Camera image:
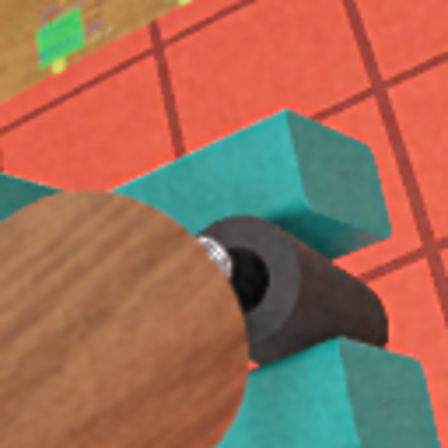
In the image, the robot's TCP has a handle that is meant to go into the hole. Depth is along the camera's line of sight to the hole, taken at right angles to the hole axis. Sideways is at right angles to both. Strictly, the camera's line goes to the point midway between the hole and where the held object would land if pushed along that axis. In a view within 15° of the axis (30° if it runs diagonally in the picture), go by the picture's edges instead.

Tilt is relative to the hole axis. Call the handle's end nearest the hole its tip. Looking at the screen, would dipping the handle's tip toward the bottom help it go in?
Yes
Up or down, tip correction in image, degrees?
Down 27°
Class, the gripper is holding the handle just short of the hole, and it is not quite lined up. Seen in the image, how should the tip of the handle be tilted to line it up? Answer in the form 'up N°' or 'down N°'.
down 27°
